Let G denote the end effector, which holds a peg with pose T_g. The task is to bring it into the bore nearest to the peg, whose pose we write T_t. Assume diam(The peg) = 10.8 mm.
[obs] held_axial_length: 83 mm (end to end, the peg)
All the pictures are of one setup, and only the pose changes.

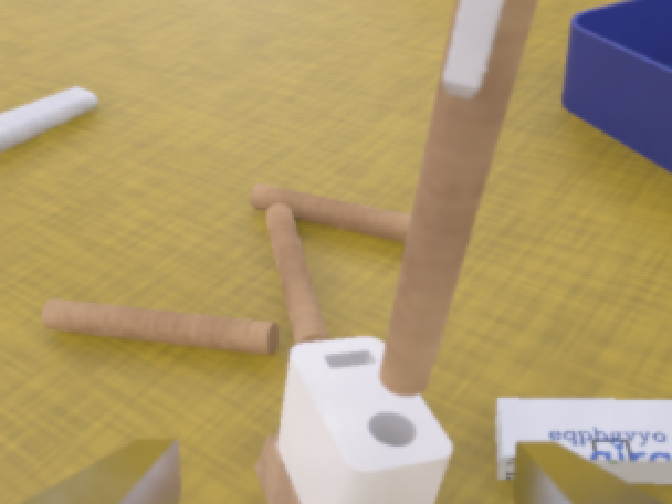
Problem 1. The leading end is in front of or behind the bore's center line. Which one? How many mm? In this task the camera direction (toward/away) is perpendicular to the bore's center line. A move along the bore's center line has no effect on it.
Behind, 2.2 mm
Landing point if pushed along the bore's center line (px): [392, 422]
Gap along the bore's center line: 13.1 mm

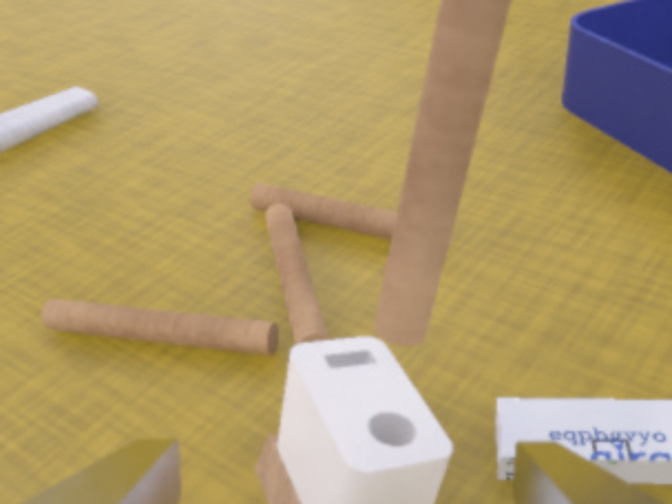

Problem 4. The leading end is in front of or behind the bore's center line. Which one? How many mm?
Behind, 1.5 mm
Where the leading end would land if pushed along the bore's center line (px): [377, 420]
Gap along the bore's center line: 24.6 mm
